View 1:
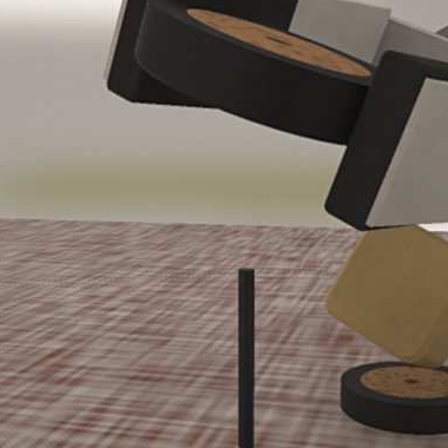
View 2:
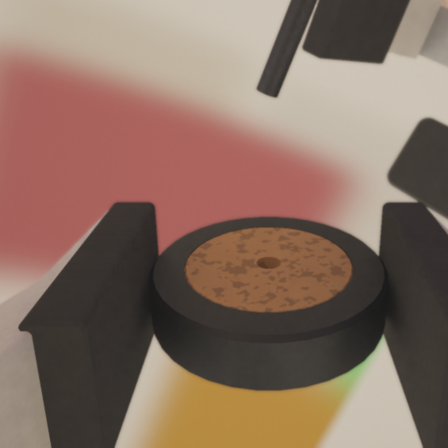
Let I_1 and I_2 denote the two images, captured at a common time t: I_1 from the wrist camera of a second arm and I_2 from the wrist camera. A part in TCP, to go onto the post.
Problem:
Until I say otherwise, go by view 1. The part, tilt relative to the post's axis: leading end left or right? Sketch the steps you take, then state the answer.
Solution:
Leading end at (261, 97)
10 mm back along its center line: (281, 36)
If it were straight, that would be at (261, 32)
The difference has a component of 19.9 px right
At about 6.32 px/mm, that's 19.9 / 6.32 = 3.1 mm
Its rear end leans asin(3.1 / 10) = 18° that way, so its leading end points left
So: Left
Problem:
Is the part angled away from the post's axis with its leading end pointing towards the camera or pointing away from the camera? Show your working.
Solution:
If it were straight, the part would be seen about 91° from end-on
It's seen about 80° from end-on
Its rear end leans 91 - 80 = 11° towards the camera, so its leading end points away from the camera
So: Away
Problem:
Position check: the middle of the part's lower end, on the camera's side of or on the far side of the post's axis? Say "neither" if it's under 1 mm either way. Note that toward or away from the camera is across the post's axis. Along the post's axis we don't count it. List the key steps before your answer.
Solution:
View 1: leading end at (261, 97), post at (246, 269)
View 2: leading end at (268, 262), post at (266, 92)
Let g be the gap along the axis, d the offset away from view 1's camera, and s the offset to the right in view 1
s ≈ 2.5 mm
In view 1 it looks 27.9 mm out along the axis: 0.98 g + 0.18 d = 27.9
In view 2 it looks 11.9 mm across the axis (right is positive): -0.56 d + 0.83 s = 11.9
Solving: g = 31.7 mm, d = -17.5 mm
So: Camera's side
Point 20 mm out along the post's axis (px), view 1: (246, 164)
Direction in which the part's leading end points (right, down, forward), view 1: [-0.30, 0.86, 0.41]
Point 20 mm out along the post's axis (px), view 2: (217, 216)
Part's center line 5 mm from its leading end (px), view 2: (268, 286)
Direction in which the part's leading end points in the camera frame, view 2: [0.00, -0.95, -0.31]
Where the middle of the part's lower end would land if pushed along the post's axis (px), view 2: (340, 105)
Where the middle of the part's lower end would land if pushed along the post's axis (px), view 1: (260, 287)
